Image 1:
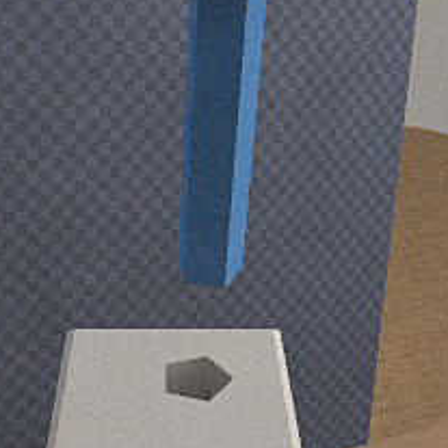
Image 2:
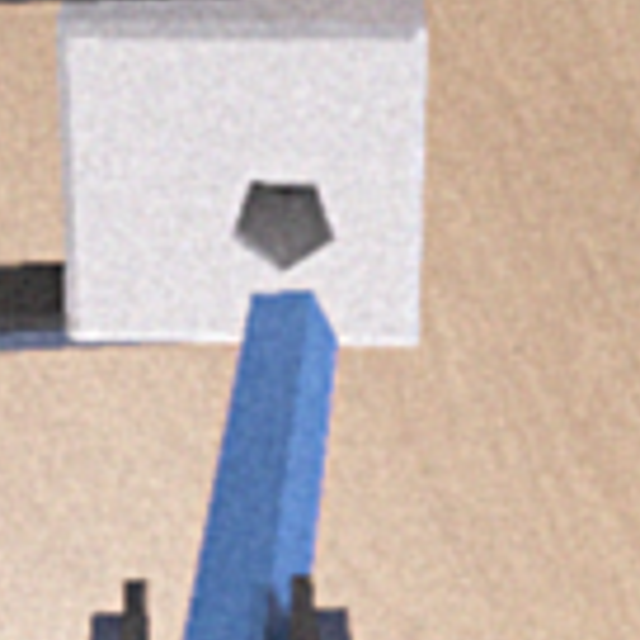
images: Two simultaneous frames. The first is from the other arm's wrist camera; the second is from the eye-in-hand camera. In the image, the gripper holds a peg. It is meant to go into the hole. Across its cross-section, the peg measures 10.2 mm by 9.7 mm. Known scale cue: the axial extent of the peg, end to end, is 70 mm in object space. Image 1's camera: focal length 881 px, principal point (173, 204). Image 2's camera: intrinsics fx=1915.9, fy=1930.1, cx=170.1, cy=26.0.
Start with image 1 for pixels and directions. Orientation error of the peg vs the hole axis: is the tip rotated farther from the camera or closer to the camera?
farther
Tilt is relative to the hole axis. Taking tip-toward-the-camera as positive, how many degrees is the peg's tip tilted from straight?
-4 degrees
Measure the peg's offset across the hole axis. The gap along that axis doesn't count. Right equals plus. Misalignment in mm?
1.6 mm
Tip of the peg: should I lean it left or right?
Right.
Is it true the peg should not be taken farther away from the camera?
Yes
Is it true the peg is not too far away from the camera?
No
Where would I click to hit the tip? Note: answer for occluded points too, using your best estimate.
(208, 269)
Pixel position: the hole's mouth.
(196, 378)
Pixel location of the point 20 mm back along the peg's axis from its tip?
(215, 156)
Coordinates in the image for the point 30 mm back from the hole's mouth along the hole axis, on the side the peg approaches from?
(198, 219)
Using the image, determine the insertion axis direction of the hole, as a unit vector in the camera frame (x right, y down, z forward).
[0.00, 0.89, 0.46]
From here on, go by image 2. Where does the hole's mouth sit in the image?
(282, 223)
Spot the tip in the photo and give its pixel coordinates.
(287, 327)
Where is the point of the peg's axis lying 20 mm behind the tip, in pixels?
(269, 440)
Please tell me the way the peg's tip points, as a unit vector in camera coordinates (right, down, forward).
[0.14, -0.37, 0.92]
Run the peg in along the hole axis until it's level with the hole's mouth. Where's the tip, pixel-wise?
(289, 237)
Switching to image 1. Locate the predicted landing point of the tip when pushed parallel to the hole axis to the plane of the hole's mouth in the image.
(206, 375)
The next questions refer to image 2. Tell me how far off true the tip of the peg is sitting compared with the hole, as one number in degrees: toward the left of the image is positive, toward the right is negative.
-4°
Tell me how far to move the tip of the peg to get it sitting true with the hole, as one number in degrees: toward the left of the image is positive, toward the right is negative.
4°
